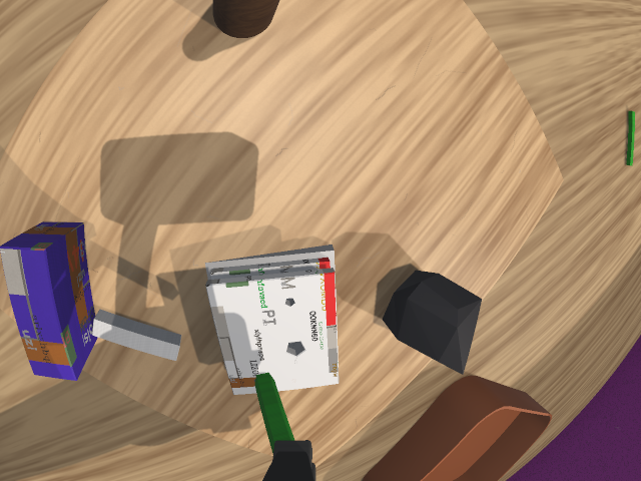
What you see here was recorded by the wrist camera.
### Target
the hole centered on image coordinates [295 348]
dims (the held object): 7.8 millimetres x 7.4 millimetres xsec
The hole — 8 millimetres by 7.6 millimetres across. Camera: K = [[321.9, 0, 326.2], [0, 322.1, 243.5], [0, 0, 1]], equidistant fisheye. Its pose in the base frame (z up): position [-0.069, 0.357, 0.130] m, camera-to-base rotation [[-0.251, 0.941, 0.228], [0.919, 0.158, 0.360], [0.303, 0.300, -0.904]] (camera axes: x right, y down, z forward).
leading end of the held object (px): (264, 379)
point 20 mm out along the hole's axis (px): (299, 380)

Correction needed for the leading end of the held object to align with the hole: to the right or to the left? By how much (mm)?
right, 13.4 mm

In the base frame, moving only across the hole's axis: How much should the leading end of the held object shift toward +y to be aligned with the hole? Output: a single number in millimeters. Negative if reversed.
12.9
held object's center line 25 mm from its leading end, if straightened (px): (265, 431)
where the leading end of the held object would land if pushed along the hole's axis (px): (263, 350)
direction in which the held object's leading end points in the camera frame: [-0.33, -0.29, 0.90]

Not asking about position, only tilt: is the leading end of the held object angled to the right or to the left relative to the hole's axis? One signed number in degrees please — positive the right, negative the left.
-10

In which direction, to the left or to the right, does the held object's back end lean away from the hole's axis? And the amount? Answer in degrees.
right, 10°

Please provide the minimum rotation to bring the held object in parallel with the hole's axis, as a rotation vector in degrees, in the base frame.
[9, 3, 0]

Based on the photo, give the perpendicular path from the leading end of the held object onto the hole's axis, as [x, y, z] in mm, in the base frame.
[-3.1, 12.9, 1.9]

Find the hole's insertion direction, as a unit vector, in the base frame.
[-0.04, 0.14, -0.99]
